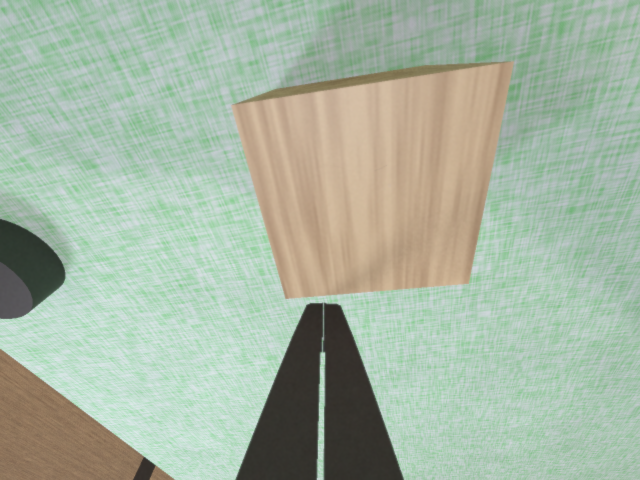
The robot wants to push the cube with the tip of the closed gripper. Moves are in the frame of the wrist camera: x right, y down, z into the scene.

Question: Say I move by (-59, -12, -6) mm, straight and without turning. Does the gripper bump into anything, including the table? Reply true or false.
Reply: false

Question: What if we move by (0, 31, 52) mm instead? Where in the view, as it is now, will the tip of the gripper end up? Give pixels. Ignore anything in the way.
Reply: (322, 337)

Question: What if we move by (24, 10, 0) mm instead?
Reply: (383, 331)

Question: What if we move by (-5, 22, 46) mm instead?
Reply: (313, 325)

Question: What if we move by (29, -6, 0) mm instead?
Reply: (395, 291)
